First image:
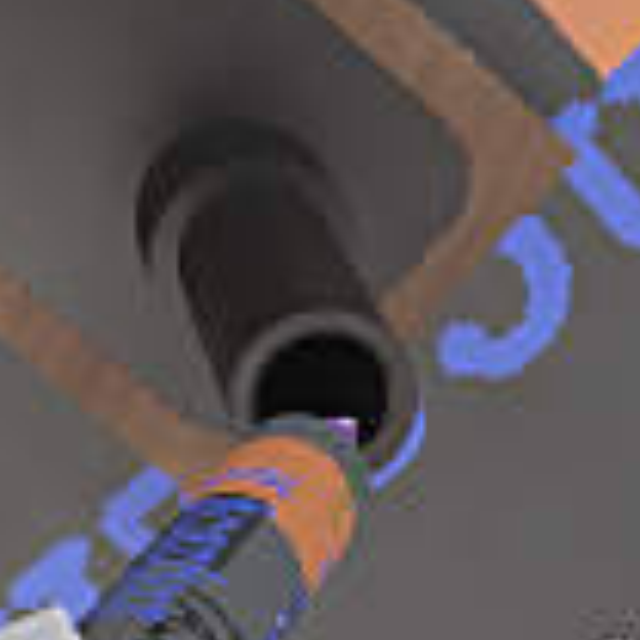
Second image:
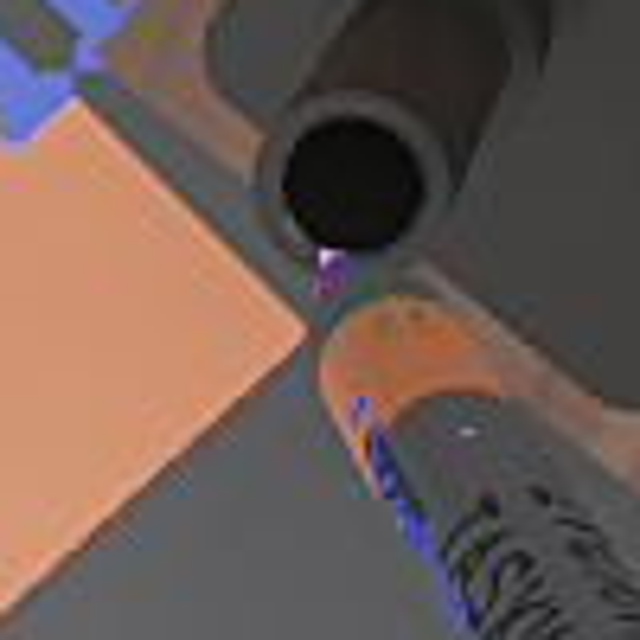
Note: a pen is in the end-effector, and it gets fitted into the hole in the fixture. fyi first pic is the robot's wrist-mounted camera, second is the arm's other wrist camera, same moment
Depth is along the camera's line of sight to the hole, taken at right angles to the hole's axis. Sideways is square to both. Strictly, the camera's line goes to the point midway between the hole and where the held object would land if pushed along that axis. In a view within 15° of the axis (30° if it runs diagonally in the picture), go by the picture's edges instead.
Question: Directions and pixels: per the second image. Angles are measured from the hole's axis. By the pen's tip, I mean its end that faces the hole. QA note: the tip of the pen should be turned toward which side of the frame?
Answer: Right

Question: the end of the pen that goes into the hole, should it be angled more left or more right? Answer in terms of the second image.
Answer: right

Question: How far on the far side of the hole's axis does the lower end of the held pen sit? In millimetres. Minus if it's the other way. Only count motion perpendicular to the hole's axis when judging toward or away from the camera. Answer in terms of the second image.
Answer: 1

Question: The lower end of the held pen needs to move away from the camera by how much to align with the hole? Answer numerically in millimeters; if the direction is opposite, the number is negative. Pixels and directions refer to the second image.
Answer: -1
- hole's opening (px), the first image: [324, 401]
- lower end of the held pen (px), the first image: [347, 424]
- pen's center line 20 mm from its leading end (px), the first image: [278, 511]
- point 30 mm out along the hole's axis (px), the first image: [400, 560]
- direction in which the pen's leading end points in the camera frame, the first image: [0.31, -0.20, 0.93]
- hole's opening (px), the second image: [351, 189]
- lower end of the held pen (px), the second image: [327, 256]
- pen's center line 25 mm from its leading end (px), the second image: [419, 407]
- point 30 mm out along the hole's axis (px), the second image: [266, 339]
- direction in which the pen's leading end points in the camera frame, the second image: [-0.33, -0.28, 0.90]
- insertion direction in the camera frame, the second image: [-0.01, -0.25, 0.97]
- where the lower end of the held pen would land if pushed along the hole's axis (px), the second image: [351, 212]
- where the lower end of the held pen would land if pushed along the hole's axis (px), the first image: [325, 379]

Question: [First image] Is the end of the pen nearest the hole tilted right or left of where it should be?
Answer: right

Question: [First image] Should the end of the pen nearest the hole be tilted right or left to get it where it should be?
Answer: left
